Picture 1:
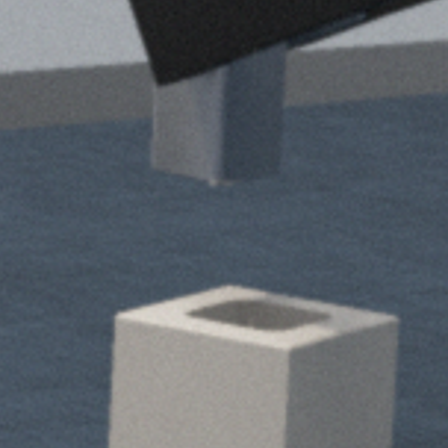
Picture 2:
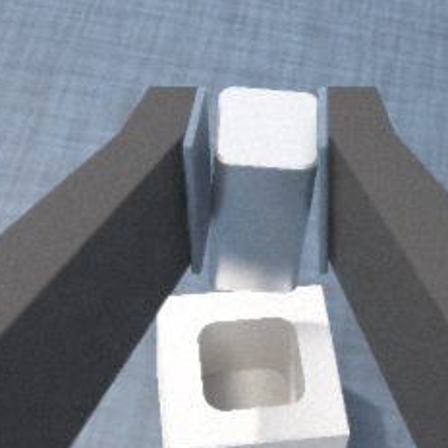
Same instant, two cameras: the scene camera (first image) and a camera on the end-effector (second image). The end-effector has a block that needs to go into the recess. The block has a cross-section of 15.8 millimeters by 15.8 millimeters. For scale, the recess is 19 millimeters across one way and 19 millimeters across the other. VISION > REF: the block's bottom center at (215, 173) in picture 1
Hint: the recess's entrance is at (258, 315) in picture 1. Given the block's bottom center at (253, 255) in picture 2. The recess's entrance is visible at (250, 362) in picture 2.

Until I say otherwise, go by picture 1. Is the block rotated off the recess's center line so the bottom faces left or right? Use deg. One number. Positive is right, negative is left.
0

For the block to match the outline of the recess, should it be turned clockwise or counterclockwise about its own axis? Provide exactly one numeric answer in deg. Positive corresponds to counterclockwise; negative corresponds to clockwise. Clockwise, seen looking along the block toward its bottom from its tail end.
10

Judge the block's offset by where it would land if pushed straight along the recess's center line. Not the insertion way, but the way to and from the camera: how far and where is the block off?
5.5 mm too far from the camera
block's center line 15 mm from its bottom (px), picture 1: (220, 79)
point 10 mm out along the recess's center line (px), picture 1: (261, 252)
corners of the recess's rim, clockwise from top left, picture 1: (174, 314), (240, 297), (341, 315), (276, 333)
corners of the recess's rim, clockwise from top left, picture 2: (195, 322), (293, 315), (308, 403), (204, 413)
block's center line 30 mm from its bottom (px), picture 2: (266, 147)
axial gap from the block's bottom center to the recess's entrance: 21.2 mm
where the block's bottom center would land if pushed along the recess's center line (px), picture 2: (246, 318)
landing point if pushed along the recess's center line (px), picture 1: (208, 305)

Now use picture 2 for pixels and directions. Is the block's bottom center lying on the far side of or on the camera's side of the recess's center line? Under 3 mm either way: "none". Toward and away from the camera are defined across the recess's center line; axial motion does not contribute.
far side

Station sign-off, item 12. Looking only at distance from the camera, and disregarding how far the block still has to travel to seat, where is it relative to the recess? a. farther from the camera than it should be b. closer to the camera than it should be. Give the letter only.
a
